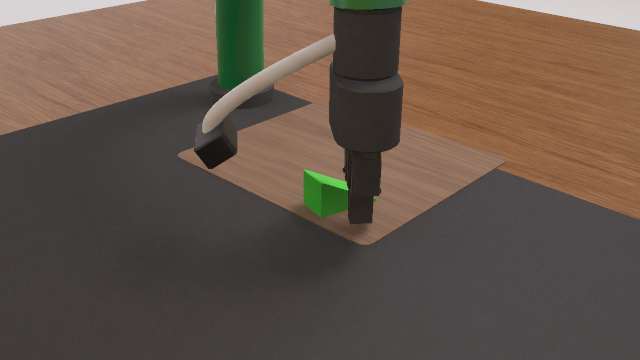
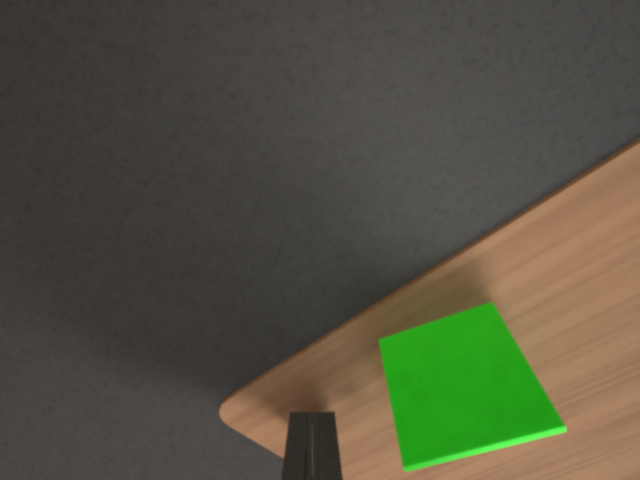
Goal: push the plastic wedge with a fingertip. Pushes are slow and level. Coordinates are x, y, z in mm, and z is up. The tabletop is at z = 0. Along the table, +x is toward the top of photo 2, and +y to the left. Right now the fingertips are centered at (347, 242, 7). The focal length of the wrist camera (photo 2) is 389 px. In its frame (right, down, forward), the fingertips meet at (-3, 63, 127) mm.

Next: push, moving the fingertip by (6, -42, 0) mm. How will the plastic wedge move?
It slides, and turns counterclockwise by about 25° (seen from above).

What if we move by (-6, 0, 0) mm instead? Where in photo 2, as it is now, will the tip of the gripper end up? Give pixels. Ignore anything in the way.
(312, 443)
